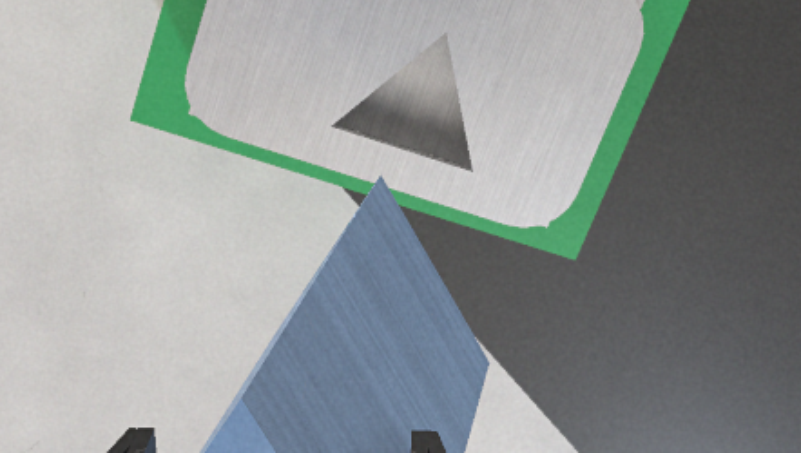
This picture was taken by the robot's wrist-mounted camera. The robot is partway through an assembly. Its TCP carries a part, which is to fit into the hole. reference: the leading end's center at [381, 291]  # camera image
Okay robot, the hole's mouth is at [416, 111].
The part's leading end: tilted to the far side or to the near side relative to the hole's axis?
near side

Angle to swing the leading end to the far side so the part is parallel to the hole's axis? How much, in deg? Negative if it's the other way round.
3

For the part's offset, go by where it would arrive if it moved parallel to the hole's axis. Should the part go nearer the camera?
No

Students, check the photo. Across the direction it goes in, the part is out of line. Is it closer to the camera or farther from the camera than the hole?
Closer

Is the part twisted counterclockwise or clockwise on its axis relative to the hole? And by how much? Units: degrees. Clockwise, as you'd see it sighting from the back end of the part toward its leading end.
counterclockwise, 18°

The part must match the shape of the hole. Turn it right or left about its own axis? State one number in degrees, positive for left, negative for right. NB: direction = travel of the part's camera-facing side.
-18

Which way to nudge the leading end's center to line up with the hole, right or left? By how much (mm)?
right, 4.5 mm

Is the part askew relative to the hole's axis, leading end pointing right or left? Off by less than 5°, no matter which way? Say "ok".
right

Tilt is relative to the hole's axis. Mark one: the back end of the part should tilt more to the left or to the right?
right

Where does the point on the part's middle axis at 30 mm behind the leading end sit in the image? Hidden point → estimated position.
[322, 408]

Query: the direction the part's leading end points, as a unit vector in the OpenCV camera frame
[0.21, -0.30, 0.93]

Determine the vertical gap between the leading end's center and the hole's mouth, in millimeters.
87.6 mm

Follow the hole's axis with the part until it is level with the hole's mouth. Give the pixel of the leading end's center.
[399, 106]

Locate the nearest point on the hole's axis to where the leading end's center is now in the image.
[406, 297]

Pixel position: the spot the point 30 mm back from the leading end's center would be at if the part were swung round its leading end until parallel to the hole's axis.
[369, 406]
